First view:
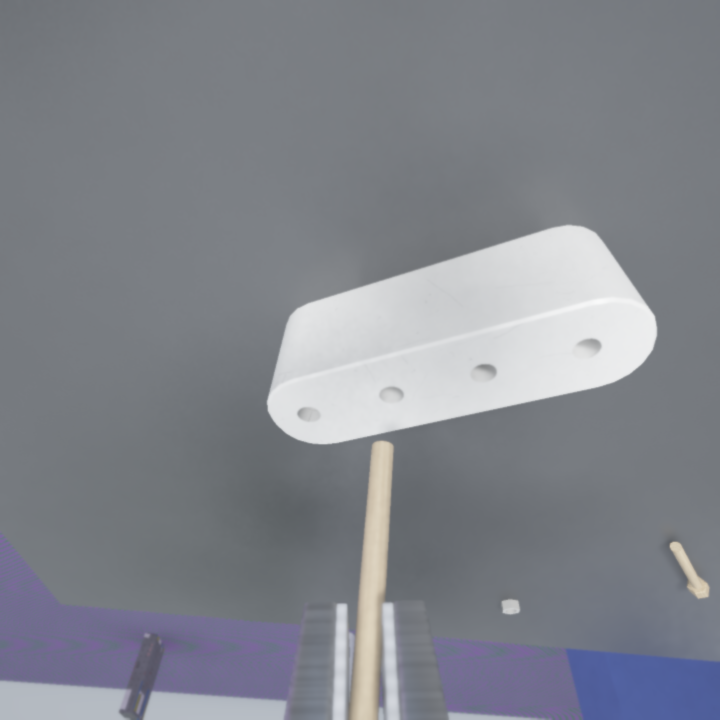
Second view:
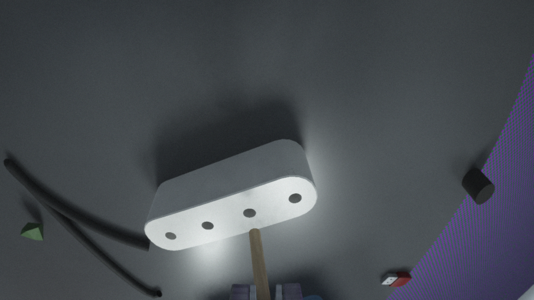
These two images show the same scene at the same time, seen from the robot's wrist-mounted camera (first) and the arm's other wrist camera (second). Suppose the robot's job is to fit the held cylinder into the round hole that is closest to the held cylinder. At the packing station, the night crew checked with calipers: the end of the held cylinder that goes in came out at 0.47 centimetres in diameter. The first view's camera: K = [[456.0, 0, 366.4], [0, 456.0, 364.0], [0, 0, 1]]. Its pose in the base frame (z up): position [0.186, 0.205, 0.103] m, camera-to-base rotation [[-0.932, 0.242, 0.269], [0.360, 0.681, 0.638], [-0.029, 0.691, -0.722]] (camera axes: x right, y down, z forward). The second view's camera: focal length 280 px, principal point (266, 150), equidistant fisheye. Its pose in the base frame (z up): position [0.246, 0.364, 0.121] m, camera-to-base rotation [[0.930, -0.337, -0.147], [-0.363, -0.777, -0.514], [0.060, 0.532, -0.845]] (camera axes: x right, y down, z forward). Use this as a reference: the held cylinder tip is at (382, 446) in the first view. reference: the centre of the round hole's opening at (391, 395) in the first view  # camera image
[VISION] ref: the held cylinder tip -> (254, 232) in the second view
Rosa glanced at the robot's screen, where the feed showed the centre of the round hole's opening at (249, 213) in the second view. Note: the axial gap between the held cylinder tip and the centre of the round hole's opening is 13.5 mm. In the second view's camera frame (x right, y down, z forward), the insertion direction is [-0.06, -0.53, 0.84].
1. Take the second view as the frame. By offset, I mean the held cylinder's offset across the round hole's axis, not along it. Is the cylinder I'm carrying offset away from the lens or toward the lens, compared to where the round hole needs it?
It's offset toward the lens.
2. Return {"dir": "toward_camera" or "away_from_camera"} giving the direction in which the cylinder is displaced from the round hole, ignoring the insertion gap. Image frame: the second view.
{"dir": "toward_camera"}
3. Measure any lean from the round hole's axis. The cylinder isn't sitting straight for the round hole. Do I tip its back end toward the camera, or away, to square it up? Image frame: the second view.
Away
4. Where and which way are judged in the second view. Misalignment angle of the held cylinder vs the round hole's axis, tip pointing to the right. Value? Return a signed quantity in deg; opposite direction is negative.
-3
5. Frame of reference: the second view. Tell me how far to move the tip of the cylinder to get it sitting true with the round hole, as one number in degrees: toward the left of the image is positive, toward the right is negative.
-3°
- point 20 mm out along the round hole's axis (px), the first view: (392, 467)
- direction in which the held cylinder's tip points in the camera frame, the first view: [0.09, -0.78, 0.62]
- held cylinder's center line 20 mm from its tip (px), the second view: (259, 268)
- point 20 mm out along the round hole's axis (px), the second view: (250, 247)
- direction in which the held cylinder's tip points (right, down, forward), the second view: [-0.12, -0.41, 0.90]
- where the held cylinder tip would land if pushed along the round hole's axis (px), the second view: (253, 209)
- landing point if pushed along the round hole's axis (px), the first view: (382, 400)
